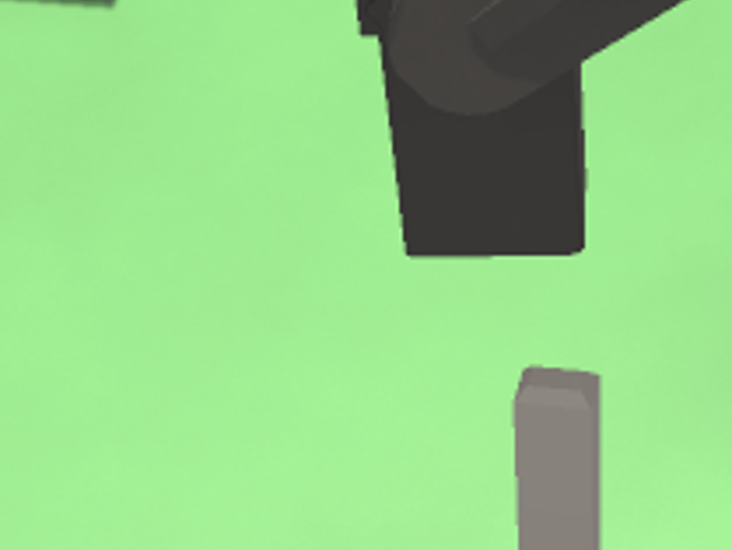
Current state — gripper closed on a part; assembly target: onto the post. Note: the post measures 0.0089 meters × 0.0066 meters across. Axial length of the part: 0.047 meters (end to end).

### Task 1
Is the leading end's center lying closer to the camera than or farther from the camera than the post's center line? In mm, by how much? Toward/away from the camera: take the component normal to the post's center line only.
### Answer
Closer, 5.5 mm
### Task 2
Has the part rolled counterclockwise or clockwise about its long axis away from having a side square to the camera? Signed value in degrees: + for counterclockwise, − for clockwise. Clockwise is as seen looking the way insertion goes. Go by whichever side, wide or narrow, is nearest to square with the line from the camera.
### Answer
-5.6
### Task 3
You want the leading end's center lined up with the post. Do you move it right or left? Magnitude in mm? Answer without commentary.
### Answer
Right, 5.8 mm
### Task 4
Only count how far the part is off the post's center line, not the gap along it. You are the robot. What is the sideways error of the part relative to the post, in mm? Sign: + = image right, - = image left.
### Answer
-5.8 mm
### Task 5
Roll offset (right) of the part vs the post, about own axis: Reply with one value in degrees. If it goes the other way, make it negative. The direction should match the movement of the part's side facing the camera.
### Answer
8.2
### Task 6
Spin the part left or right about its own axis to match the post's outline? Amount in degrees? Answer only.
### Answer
Left, 8.2°
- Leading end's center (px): (498, 214)
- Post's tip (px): (557, 378)
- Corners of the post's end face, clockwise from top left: (533, 366), (585, 370), (580, 390), (527, 385)
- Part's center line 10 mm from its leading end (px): (491, 129)
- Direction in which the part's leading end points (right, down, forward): [0.01, 0.78, 0.63]
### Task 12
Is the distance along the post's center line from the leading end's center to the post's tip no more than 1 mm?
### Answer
No
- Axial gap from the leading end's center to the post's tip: 25.3 mm
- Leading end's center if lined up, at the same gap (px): (553, 185)
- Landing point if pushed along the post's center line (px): (505, 410)
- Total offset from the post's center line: 8.0 mm
